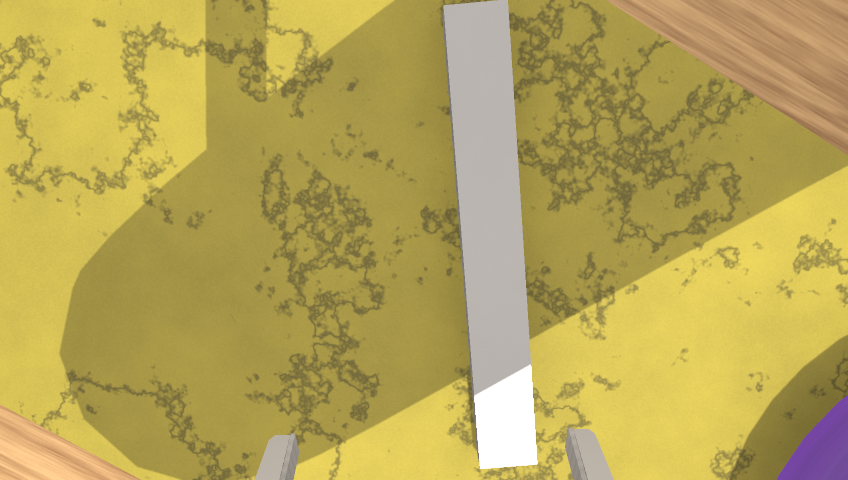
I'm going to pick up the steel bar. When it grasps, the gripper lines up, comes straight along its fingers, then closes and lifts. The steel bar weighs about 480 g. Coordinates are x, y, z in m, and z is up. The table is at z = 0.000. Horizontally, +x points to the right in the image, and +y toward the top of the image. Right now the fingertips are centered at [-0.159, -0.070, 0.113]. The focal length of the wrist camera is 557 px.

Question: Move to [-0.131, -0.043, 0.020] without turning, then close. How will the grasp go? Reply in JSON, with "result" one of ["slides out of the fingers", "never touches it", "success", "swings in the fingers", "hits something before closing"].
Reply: {"result": "never touches it"}
